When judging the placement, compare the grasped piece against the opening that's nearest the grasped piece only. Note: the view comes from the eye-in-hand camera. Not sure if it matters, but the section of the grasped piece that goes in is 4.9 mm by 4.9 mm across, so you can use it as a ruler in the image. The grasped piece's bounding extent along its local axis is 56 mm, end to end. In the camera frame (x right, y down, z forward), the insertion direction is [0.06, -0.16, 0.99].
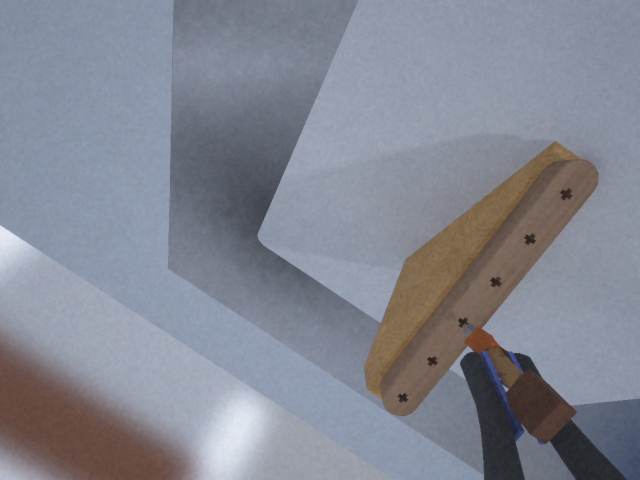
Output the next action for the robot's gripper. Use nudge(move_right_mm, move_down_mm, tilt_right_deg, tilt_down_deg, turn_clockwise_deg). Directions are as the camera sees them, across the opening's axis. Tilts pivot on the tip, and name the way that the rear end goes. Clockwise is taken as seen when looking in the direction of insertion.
nudge(0.1, 0.0, -6, -6, 0)
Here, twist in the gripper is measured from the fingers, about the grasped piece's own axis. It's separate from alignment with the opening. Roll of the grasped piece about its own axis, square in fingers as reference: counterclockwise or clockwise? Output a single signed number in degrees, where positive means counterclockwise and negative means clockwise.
-30.8
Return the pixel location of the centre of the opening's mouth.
[463, 322]
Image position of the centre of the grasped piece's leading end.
[467, 327]
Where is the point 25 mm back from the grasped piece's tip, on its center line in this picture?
[497, 360]
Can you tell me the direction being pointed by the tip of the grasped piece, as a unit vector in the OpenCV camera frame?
[-0.03, -0.26, 0.97]
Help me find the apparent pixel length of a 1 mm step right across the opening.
2.2
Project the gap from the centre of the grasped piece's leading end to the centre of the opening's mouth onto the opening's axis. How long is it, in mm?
6 mm
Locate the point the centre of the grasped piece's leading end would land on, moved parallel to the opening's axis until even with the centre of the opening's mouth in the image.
[463, 322]
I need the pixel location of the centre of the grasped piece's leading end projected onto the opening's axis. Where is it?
[467, 327]
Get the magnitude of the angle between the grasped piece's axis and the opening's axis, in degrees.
8.0
